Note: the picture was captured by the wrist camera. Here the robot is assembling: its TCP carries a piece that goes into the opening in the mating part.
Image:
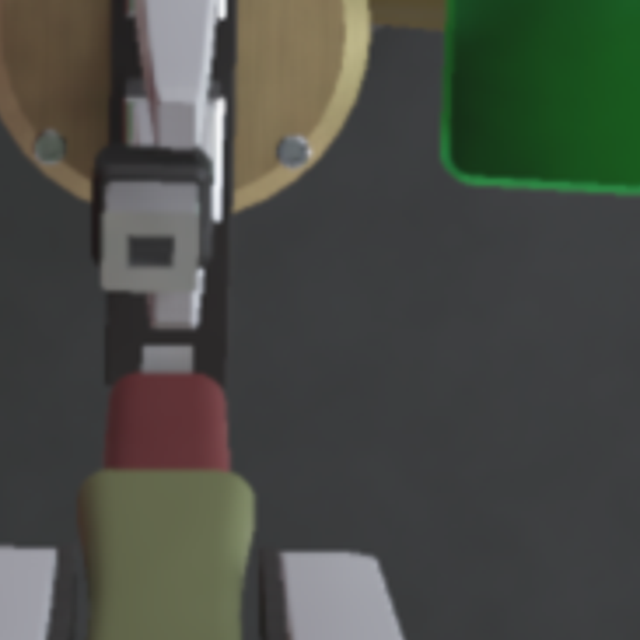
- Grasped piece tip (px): [167, 360]
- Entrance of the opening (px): [150, 251]
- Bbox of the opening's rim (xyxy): [126, 235, 174, 268]
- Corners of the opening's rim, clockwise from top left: [127, 235], [174, 236], [173, 268], [126, 267]
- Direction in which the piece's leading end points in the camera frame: [0.02, -0.20, 0.98]
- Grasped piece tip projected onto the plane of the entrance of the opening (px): [167, 265]

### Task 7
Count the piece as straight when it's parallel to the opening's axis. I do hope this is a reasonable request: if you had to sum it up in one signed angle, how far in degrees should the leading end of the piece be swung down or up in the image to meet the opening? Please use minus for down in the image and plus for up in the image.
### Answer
-2°

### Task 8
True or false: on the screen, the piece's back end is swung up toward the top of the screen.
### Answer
False

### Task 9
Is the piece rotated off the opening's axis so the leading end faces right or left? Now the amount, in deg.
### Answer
0°

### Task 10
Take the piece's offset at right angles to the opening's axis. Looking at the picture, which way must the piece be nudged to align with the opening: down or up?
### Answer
Up
